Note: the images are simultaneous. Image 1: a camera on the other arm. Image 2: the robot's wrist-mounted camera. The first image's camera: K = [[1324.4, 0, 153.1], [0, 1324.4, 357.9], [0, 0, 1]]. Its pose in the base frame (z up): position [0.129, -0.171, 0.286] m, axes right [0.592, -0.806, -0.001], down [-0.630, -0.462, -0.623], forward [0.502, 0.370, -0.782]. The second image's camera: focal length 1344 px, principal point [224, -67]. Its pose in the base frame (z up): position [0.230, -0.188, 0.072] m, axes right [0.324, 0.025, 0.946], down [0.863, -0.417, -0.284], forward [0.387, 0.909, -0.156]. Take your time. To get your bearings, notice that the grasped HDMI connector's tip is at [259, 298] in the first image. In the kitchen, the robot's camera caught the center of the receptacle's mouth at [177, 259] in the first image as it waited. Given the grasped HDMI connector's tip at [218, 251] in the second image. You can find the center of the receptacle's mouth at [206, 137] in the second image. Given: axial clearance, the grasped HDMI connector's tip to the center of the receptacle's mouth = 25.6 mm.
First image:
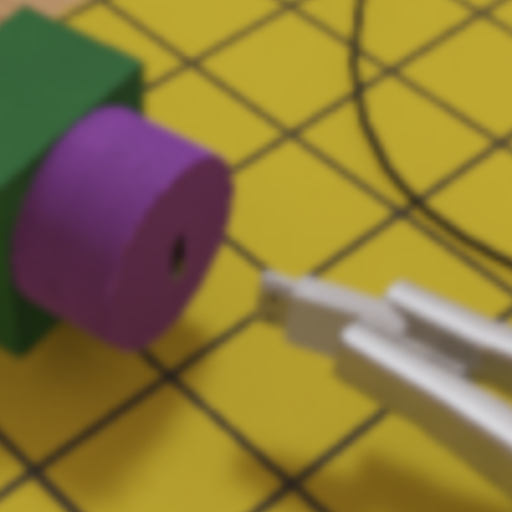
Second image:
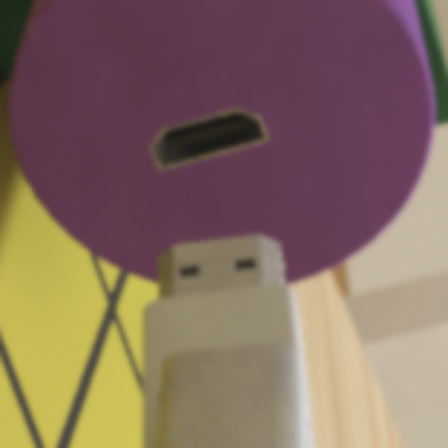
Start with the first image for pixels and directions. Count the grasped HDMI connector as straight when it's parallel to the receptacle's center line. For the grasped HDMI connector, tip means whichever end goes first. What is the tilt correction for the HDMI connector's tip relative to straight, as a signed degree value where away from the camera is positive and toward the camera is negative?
+7°

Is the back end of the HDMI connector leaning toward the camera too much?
No

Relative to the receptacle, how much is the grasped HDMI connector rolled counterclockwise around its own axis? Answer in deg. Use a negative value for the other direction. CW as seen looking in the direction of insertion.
-11

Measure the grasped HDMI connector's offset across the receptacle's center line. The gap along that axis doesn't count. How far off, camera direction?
2 mm too close to the camera.

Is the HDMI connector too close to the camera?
Yes.

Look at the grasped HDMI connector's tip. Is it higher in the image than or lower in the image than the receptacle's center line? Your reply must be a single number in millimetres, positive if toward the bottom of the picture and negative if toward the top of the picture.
-1

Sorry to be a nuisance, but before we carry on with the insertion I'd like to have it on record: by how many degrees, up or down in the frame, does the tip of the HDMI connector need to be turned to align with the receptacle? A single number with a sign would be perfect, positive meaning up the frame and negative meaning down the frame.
+10°

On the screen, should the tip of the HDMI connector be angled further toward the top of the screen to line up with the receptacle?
Yes
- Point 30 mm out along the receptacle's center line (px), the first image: [274, 311]
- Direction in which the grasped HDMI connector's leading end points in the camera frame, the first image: [-0.91, -0.32, 0.26]
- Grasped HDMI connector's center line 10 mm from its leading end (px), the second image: [222, 323]
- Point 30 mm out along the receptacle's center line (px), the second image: [197, 286]
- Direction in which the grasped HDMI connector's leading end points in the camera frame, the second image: [-0.05, -0.59, 0.81]
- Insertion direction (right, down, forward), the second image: [0.03, -0.42, 0.91]
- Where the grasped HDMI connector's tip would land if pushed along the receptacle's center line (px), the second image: [224, 128]
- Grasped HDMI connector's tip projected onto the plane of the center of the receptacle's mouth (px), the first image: [175, 253]

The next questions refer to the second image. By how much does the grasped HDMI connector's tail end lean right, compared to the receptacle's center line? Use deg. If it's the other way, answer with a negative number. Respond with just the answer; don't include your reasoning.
5

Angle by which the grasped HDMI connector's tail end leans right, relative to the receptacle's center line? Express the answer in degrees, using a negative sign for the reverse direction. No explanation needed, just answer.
5
